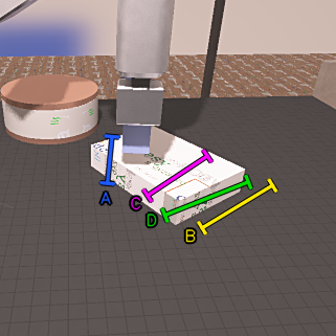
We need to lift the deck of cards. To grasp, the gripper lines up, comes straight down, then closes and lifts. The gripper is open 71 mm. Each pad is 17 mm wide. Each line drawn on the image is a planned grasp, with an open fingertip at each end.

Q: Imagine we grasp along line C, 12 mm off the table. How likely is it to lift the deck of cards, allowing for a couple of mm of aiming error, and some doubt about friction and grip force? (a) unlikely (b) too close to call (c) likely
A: c
